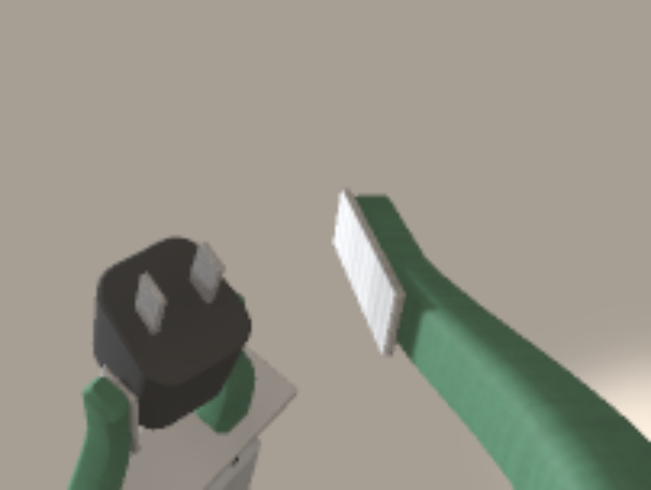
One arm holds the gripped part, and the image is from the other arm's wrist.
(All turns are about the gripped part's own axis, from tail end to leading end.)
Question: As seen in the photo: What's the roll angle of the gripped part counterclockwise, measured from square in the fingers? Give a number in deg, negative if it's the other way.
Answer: -12

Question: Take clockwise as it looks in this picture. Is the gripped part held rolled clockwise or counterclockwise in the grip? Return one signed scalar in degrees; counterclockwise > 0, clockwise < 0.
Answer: -12

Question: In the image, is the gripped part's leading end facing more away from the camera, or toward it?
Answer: toward

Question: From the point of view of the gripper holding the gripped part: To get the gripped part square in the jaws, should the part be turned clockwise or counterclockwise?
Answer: clockwise
